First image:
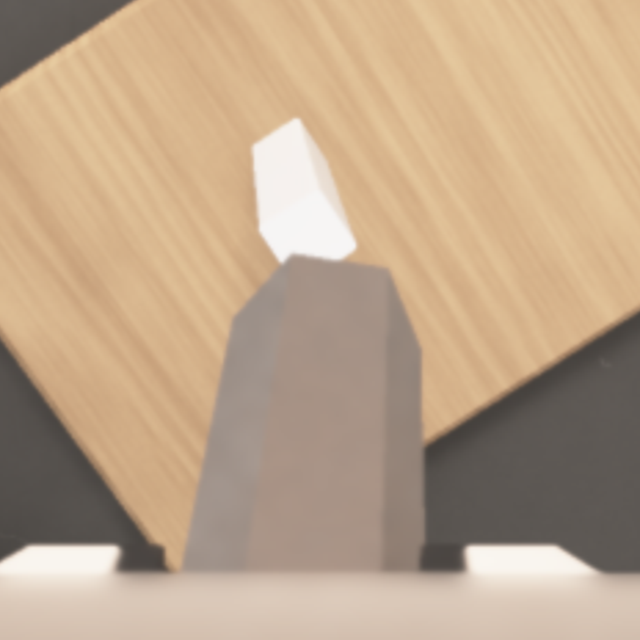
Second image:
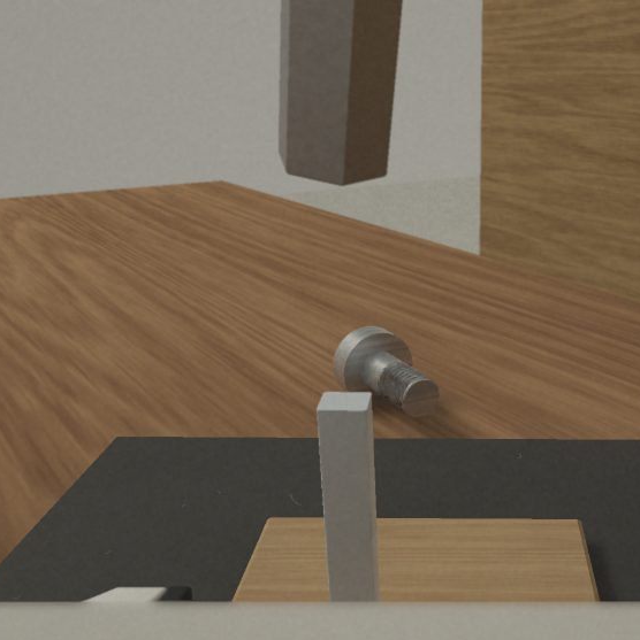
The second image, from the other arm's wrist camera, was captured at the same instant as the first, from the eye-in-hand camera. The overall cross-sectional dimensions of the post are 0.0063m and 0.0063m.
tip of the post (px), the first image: x=307, y=237
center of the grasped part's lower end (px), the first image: x=327, y=331
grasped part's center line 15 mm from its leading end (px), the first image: x=316, y=451
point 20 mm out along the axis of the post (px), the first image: x=320, y=295
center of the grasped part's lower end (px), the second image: x=332, y=165
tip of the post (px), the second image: x=344, y=401
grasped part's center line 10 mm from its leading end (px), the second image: x=336, y=76
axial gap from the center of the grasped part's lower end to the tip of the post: 30 mm
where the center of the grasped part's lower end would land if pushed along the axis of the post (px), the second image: x=344, y=401
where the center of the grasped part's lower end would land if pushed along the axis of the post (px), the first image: x=307, y=238
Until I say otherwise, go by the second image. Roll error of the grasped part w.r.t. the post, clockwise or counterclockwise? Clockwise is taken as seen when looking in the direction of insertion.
clockwise
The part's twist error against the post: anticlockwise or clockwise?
The twist error is clockwise.
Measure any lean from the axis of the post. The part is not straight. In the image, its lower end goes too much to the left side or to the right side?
left
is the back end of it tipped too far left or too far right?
right
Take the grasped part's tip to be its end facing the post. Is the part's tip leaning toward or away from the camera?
It's leaning away from the camera.
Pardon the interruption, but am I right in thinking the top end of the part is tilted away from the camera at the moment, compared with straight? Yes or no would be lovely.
No
